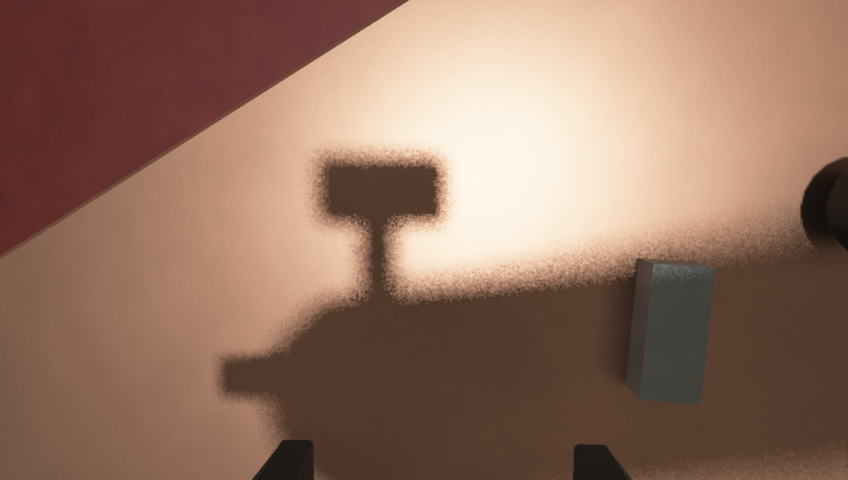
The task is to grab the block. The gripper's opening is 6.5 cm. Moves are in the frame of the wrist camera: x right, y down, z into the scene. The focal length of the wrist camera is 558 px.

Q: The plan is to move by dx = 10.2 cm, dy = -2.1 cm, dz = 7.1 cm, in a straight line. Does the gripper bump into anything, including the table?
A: No

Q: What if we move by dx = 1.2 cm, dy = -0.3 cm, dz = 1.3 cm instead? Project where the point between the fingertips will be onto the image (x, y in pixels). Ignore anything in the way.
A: (483, 440)

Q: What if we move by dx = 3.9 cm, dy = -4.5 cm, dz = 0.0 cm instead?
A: (595, 291)
